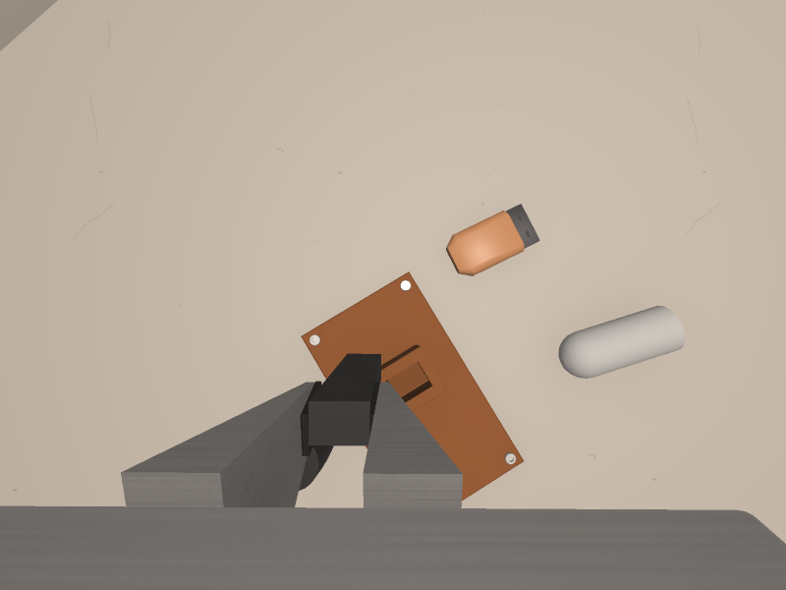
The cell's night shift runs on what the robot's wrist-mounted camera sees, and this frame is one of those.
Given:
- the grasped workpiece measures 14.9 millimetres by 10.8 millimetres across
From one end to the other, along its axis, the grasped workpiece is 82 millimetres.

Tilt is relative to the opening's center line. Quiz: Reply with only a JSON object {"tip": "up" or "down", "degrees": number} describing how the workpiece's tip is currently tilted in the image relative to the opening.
{"tip": "up", "degrees": 4}
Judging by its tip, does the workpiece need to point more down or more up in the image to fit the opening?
down
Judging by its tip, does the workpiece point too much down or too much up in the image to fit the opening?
up
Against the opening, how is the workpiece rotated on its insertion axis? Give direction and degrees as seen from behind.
Clockwise 31°
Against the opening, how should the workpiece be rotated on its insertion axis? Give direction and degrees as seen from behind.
Anticlockwise 31°
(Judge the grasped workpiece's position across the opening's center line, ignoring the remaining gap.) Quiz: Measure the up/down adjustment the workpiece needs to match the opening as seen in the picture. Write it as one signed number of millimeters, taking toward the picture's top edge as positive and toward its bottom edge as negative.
-8.7 mm
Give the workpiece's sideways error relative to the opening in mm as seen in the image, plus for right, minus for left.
-20.2 mm
